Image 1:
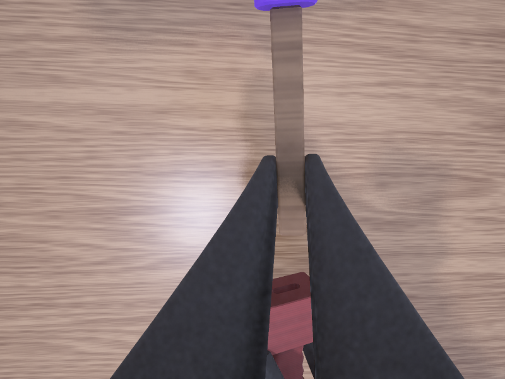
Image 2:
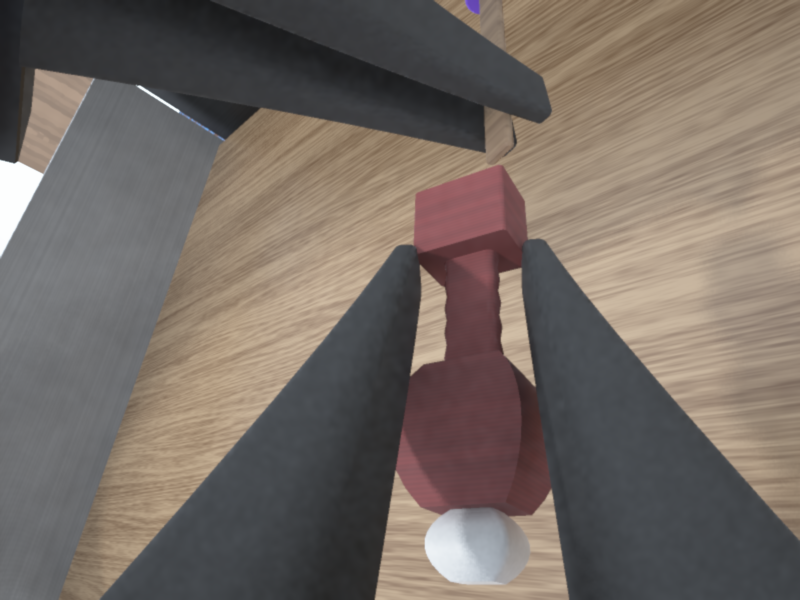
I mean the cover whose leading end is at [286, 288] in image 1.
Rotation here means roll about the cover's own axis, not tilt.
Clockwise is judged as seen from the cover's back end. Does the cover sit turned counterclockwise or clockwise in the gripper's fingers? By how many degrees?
23° counterclockwise
